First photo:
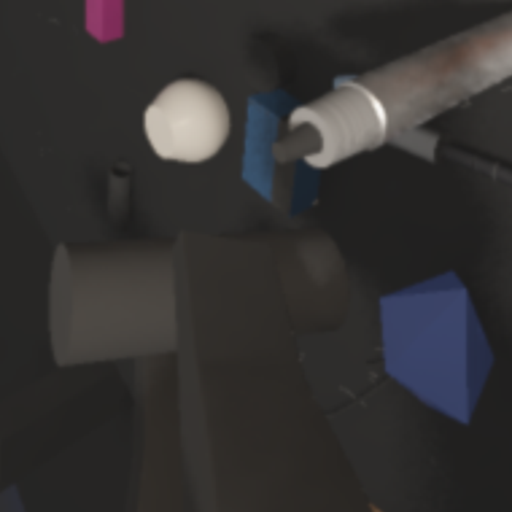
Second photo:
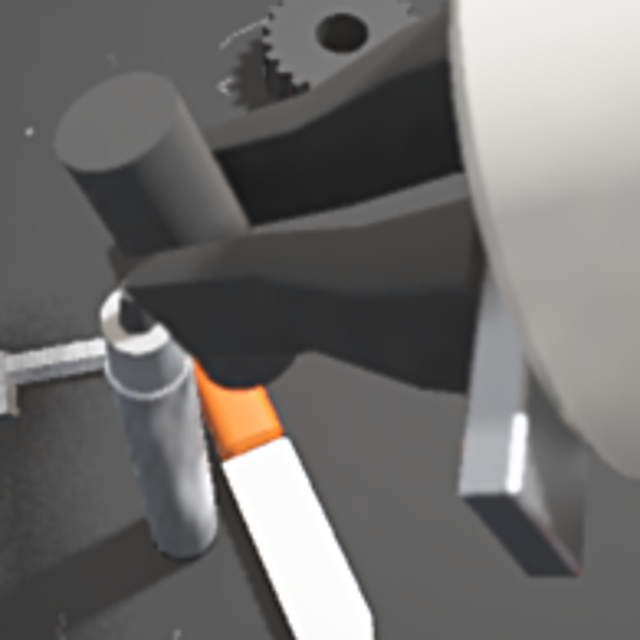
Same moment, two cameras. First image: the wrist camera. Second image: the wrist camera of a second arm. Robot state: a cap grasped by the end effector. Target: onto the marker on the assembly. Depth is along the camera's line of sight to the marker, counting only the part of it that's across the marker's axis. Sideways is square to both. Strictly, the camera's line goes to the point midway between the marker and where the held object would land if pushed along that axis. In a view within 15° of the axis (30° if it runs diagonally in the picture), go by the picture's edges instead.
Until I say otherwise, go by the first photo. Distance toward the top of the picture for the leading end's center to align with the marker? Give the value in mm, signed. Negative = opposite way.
+23.8
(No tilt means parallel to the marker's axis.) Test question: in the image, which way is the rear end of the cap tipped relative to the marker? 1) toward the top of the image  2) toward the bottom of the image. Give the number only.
1
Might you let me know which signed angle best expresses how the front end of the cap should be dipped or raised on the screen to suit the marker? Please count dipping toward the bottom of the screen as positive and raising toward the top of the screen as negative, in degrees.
-20°
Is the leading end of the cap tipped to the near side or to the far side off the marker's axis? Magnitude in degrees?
2 degrees to the near side
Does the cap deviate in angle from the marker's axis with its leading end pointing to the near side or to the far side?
Near side
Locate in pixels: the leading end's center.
(322, 277)
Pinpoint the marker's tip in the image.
(278, 152)
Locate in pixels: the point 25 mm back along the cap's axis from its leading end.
(206, 288)
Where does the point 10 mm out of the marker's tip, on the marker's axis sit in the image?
(244, 169)
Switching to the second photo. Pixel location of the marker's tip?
(132, 288)
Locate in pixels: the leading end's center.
(250, 345)
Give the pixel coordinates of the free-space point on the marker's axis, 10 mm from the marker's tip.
(126, 258)
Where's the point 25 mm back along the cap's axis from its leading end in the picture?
(192, 248)
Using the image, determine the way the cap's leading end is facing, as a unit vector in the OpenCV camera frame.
[0.35, 0.67, 0.65]
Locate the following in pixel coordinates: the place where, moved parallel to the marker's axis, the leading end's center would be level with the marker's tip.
(251, 358)
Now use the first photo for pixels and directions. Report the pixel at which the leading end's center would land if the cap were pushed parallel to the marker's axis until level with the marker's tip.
(339, 266)
